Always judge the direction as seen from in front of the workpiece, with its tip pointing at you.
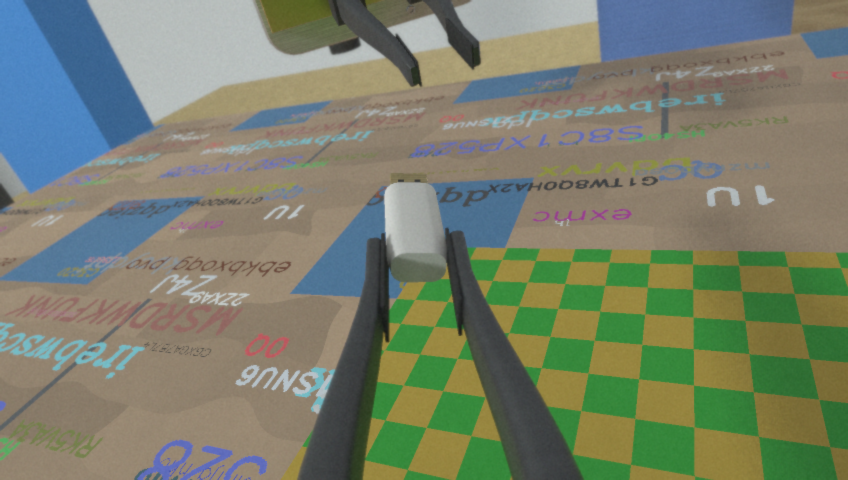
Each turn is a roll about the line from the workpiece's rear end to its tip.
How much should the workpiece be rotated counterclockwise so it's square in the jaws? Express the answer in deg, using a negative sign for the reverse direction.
-6.5
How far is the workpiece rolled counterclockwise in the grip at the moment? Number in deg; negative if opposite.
6.5
